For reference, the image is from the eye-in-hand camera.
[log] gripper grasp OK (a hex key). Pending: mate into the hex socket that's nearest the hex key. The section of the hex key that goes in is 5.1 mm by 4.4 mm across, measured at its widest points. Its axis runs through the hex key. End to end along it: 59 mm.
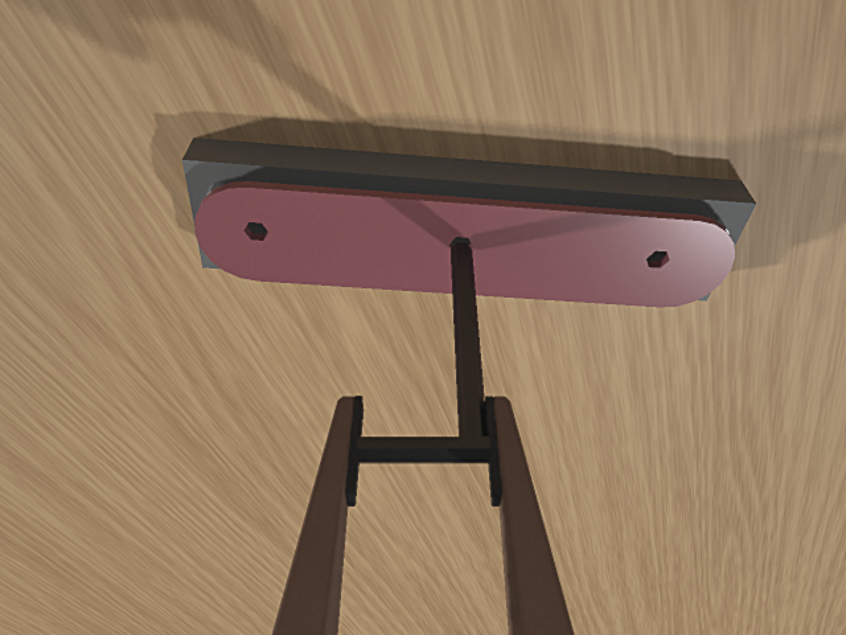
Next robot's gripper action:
Roll the hex key 5° clockwise, as seen from its rear end. Then push it straight in.
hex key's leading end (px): (461,249)
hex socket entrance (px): (460,245)
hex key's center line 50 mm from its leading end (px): (472,421)
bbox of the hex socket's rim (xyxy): [449, 236, 472, 254]
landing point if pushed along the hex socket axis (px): (461,245)
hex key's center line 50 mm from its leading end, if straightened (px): (472,421)
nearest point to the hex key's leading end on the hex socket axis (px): (461,250)
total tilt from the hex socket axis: 0°
